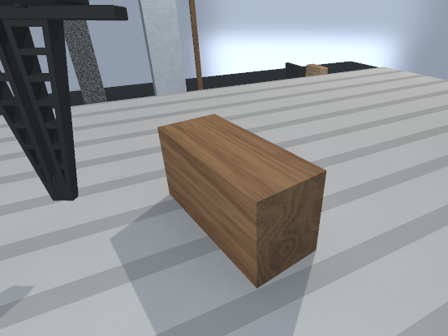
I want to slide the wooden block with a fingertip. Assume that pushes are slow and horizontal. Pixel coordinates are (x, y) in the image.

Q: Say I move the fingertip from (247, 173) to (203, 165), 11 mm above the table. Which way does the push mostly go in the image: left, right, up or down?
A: left

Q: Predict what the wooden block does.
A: It slides, and turns counterclockwise by about 10° (seen from above).
